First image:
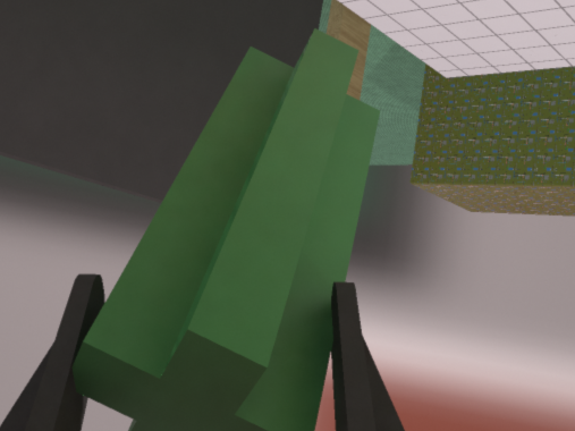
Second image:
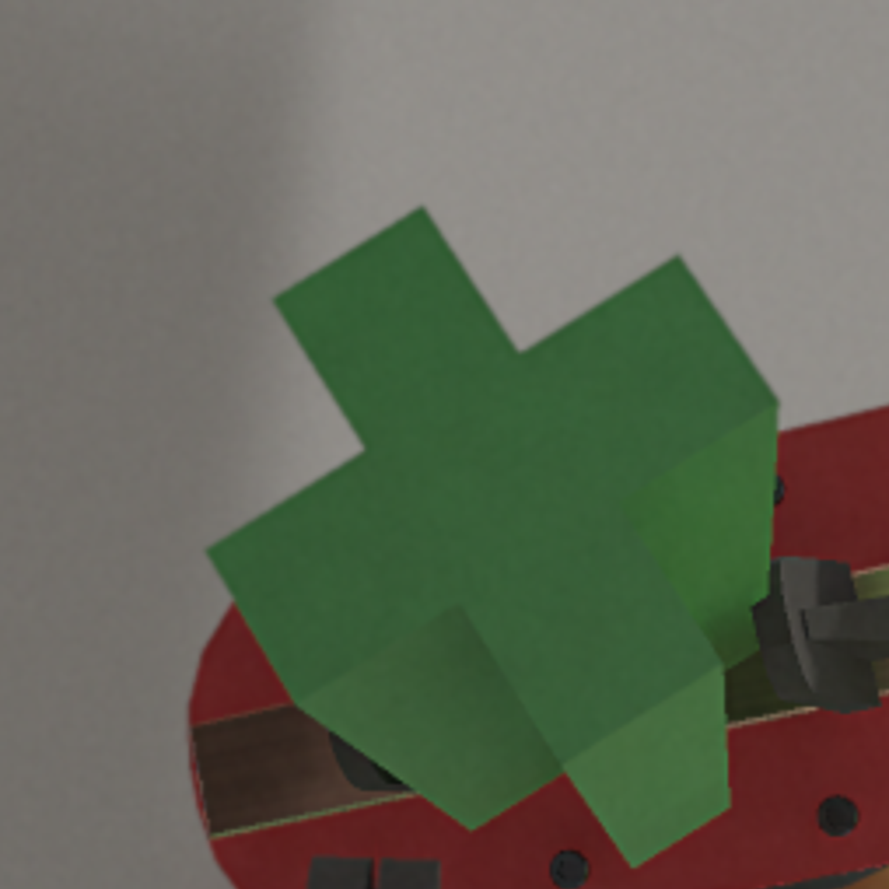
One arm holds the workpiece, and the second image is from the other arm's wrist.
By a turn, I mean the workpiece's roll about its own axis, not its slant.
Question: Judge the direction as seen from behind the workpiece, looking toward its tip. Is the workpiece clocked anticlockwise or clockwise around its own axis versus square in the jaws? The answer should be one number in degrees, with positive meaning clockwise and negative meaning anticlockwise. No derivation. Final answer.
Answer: 21.7
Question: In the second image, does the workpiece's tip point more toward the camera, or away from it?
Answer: toward
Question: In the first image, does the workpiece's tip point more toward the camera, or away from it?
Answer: away
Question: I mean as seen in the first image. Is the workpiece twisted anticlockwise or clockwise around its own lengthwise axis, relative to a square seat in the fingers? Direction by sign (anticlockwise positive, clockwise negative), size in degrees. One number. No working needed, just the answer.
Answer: -21.7
